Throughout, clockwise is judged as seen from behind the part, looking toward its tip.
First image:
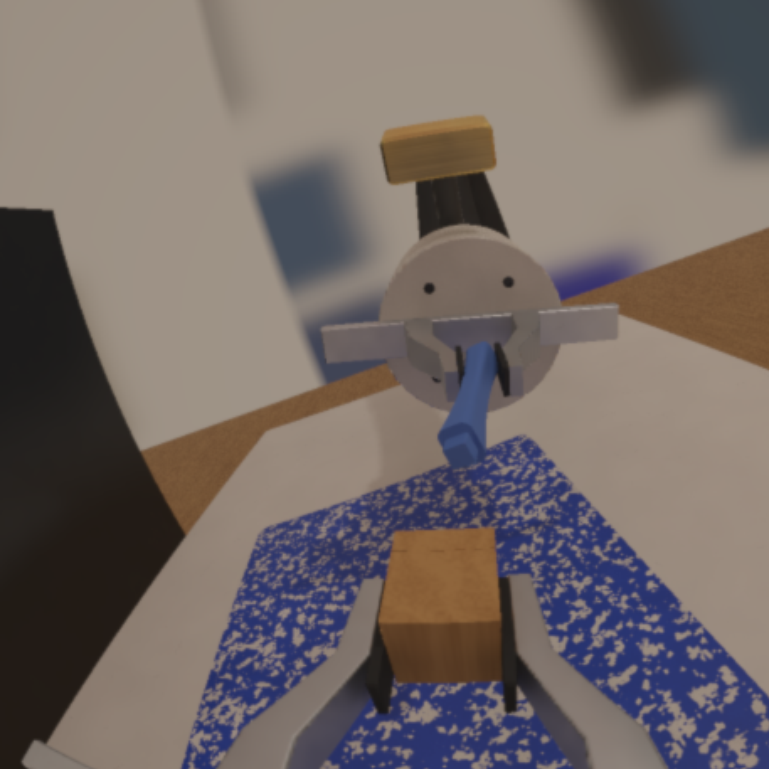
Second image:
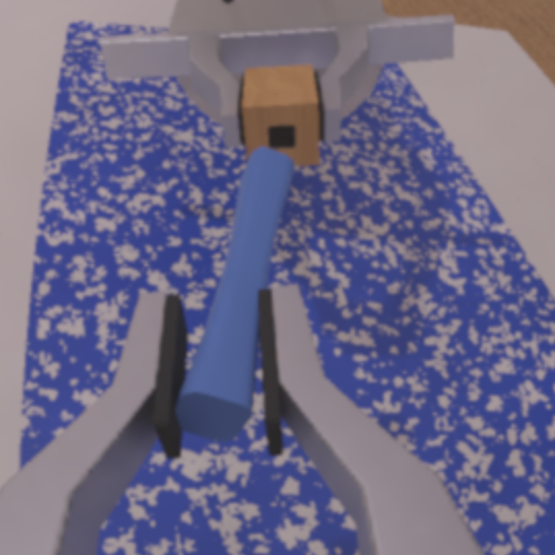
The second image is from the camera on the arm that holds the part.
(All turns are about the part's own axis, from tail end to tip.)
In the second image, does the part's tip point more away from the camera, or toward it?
away

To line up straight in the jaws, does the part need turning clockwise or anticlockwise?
anticlockwise
